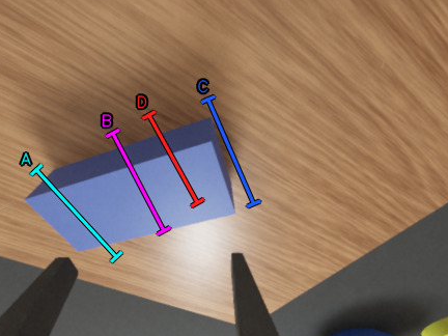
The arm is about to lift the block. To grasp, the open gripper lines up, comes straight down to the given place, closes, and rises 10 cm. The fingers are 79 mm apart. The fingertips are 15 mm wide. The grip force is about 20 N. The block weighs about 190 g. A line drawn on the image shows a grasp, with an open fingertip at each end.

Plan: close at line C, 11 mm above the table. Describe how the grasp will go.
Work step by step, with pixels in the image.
Open fingertips: [208, 99] and [253, 203]
Way in: clear.
The fingers overlap it by 25 mm from their tips.
They meet a corner or a slope.
That's too steep for friction to hold.
Answer: It slips out as the fingers close.
